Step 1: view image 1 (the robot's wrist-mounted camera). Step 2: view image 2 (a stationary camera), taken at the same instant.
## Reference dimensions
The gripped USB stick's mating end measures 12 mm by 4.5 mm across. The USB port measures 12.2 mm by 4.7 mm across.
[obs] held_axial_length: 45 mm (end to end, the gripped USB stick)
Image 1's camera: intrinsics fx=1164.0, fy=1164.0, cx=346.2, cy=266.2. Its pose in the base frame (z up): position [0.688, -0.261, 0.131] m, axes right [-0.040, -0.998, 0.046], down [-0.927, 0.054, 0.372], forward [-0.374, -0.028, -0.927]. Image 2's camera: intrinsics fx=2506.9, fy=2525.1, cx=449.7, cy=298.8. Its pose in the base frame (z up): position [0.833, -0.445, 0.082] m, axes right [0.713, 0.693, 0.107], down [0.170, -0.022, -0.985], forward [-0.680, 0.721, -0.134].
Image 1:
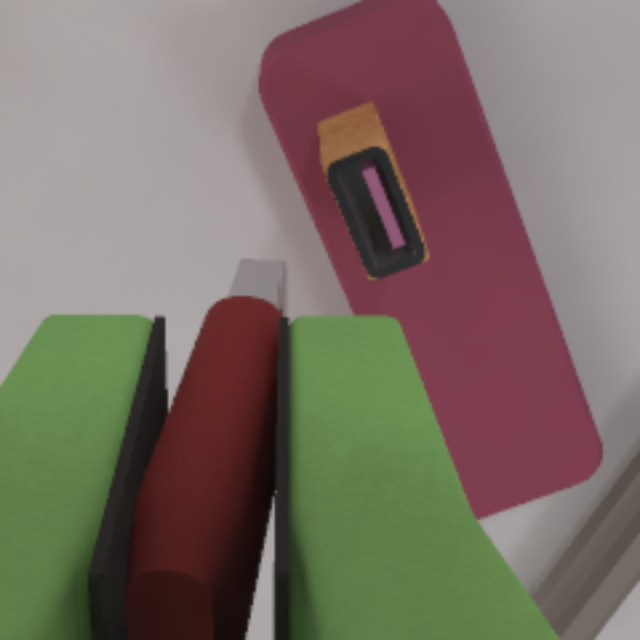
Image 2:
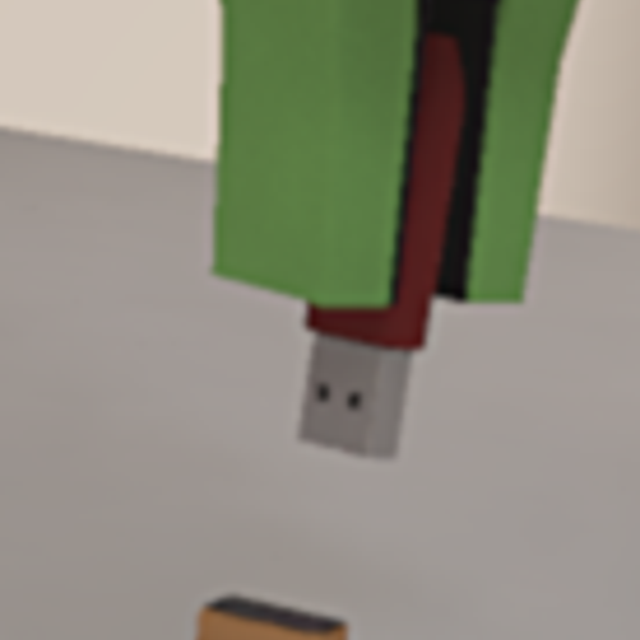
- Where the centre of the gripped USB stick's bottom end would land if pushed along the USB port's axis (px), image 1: [266, 255]
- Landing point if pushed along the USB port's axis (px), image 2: [331, 592]
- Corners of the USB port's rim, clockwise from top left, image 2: [212, 607], [235, 598], [335, 622], [314, 631]
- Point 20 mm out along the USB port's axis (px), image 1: [392, 285]
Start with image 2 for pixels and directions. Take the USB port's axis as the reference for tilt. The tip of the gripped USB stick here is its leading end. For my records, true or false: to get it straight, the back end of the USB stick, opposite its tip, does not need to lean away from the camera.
True
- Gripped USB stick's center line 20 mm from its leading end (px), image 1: [233, 426]
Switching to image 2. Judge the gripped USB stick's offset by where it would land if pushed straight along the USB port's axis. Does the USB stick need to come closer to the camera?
Yes.
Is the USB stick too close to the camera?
No.
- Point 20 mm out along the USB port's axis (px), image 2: [293, 427]
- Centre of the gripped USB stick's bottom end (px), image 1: [264, 315]
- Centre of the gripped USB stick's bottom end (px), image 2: [346, 450]
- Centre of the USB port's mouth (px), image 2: [274, 614]
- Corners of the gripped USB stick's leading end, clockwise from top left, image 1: [240, 257], [287, 259], [286, 371], [241, 368]
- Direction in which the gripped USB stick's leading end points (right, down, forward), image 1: [0.06, -0.41, 0.91]
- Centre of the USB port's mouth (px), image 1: [376, 213]
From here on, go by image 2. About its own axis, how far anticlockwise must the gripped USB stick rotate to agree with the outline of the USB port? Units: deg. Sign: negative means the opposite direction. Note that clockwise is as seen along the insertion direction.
23
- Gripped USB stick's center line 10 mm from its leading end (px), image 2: [360, 359]
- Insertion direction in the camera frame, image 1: [-0.05, -0.37, 0.93]
